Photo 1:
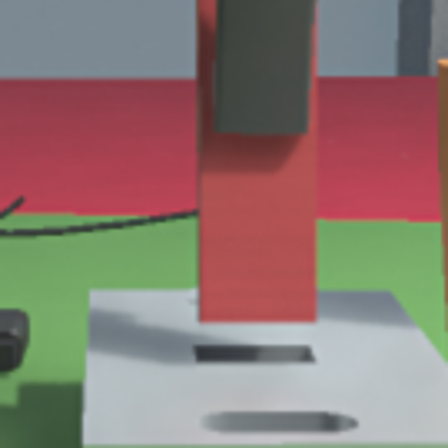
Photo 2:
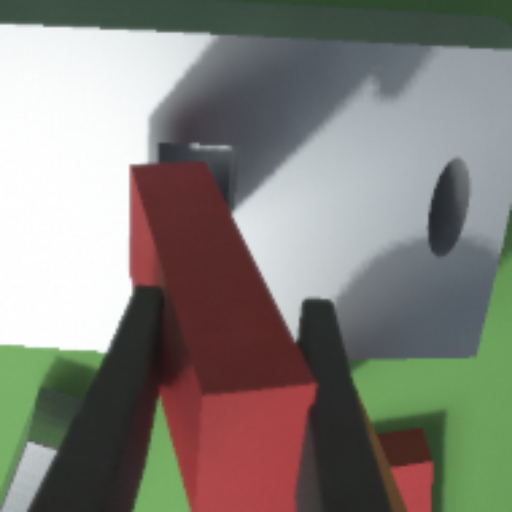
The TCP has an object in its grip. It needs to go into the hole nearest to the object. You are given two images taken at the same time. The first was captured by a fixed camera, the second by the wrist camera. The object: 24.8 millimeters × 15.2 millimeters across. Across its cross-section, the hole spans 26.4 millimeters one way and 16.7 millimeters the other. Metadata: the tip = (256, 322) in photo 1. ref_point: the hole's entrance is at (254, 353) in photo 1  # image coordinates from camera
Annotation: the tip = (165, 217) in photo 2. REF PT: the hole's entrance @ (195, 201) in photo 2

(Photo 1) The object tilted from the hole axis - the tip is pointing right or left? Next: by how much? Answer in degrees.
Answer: 1 degree right
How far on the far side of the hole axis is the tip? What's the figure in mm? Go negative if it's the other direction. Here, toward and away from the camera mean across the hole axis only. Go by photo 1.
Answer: -6
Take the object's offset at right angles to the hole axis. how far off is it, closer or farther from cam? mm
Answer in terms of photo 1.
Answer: closer, 6 mm
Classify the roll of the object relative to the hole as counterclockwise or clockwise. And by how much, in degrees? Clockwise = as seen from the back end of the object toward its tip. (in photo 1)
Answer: 0 degrees
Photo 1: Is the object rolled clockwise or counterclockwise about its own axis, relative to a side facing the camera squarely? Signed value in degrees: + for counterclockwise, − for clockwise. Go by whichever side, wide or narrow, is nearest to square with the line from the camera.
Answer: 5
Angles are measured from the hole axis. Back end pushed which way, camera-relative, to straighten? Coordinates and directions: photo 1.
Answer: Toward the camera.
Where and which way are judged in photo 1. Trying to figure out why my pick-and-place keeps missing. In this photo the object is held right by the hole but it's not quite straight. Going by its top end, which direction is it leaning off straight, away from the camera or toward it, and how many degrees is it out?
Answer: Away from the camera, 11°
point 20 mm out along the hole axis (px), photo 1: (255, 264)
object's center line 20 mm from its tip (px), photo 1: (256, 229)
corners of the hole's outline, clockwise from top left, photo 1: (192, 345), (309, 344), (317, 362), (196, 362)
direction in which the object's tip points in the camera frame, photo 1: [0.01, 1.00, 0.09]
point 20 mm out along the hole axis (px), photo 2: (194, 248)
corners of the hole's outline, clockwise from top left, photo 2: (157, 142), (238, 146), (230, 256), (154, 252)
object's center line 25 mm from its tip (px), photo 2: (188, 282)
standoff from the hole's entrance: 8 mm
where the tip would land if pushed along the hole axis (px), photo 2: (167, 199)
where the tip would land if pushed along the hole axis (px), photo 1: (255, 360)
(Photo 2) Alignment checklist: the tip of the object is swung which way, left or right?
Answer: left
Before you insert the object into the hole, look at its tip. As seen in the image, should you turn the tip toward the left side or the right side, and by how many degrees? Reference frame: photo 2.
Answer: The right side, 11 degrees
